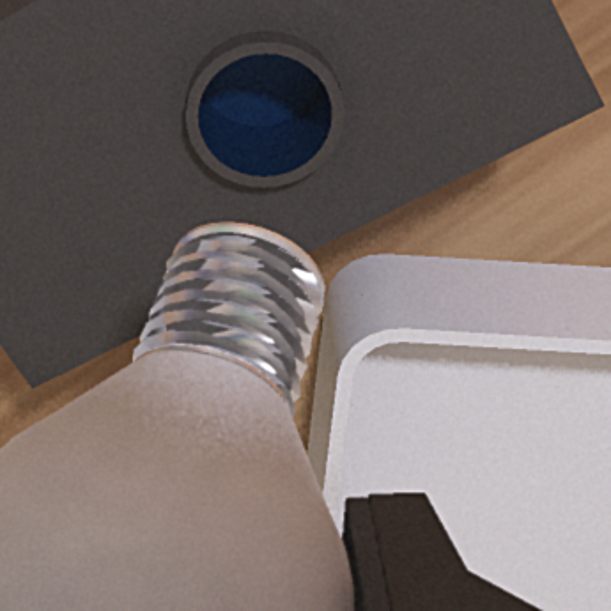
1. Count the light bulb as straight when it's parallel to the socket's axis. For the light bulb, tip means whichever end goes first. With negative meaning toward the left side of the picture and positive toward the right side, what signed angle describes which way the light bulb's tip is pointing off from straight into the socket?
+17°
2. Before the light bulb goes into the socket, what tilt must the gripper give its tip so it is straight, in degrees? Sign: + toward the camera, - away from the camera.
-21°
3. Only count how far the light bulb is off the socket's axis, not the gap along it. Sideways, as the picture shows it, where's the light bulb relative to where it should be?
Too far left
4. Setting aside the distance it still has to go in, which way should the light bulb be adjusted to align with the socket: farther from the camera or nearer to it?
Farther
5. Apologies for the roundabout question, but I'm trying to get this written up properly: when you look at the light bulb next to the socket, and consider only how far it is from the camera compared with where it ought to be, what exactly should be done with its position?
Move it farther from the camera
